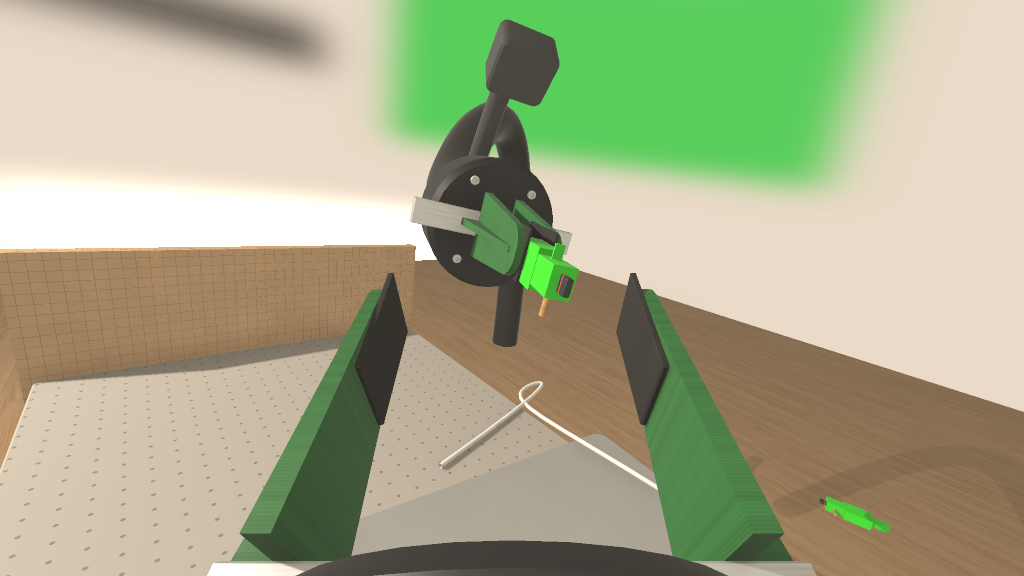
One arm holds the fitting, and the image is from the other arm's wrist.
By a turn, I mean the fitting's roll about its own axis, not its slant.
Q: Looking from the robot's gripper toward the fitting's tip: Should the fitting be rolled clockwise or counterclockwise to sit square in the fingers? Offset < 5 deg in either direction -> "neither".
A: neither
